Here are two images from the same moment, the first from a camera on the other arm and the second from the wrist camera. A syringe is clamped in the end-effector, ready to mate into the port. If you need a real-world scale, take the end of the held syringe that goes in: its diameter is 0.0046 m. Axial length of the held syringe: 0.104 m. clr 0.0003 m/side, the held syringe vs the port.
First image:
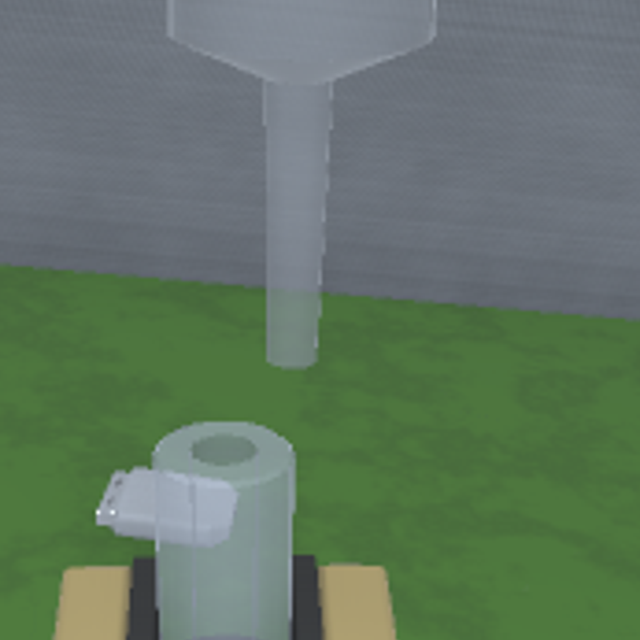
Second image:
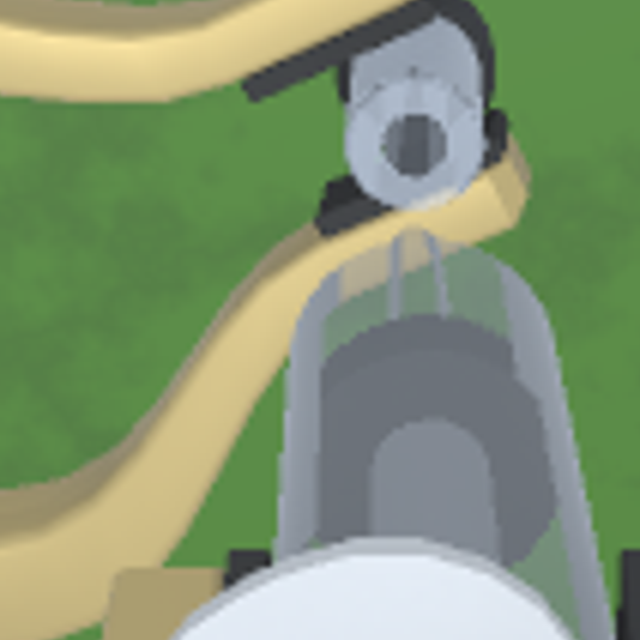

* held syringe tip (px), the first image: (291, 358)
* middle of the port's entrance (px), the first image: (223, 449)
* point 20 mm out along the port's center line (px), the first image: (222, 203)
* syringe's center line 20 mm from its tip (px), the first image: (298, 88)
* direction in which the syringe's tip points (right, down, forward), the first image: [0.00, 0.90, 0.43]
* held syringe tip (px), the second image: (415, 250)
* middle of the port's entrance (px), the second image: (414, 145)
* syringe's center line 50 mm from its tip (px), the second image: (433, 531)
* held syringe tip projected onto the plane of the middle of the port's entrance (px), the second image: (415, 214)
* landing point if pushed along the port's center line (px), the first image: (289, 464)
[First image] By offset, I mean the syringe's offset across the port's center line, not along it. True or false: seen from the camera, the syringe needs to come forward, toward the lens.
False
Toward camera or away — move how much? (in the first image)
2.3 mm away from the camera.
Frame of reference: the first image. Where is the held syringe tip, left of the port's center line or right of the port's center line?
right
